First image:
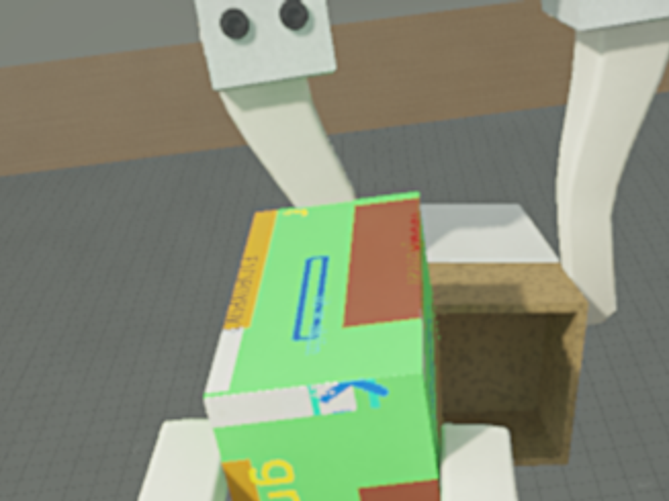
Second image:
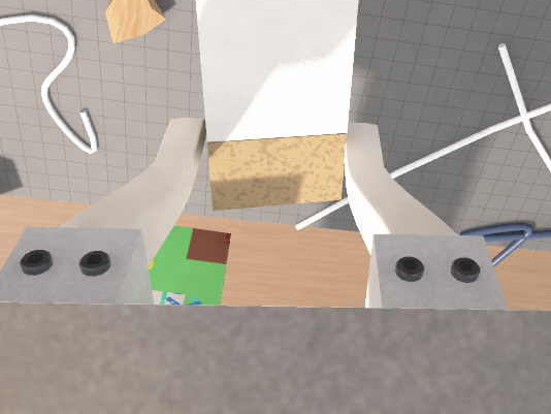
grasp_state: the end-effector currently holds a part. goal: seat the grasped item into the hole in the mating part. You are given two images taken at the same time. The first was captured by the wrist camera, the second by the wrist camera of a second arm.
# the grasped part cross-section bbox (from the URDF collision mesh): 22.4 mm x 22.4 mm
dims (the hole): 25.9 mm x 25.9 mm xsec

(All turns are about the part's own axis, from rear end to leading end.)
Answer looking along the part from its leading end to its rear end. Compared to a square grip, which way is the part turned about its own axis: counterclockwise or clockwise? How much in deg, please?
9° clockwise

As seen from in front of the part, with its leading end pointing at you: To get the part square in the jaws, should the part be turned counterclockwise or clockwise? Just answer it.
counterclockwise
